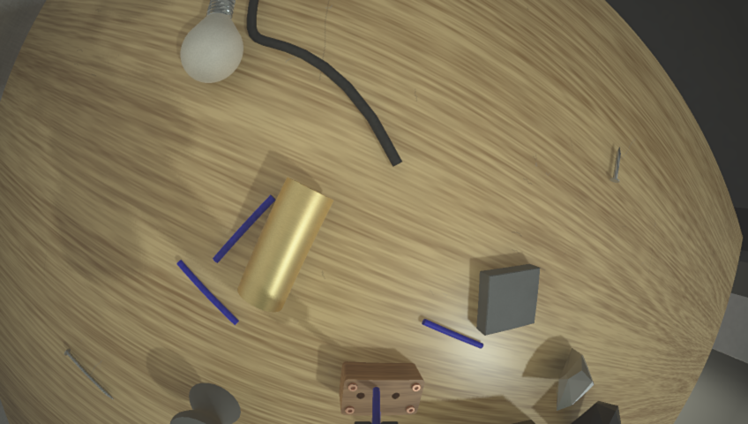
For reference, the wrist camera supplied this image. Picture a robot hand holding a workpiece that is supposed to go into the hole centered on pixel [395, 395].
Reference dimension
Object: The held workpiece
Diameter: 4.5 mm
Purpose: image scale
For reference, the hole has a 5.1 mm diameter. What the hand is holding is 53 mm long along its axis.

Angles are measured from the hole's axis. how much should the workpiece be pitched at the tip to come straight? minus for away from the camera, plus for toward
+7°
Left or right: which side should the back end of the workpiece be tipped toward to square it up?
Right
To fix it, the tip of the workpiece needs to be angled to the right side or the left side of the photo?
It needs to be angled to the left side.
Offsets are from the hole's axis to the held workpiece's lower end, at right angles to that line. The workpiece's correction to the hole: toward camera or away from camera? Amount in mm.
Away from camera, 11.2 mm.
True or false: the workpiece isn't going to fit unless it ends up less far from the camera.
False
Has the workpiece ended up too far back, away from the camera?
No
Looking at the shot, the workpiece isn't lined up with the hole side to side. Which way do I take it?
Right
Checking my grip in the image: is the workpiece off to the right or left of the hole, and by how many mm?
Left, 10.4 mm
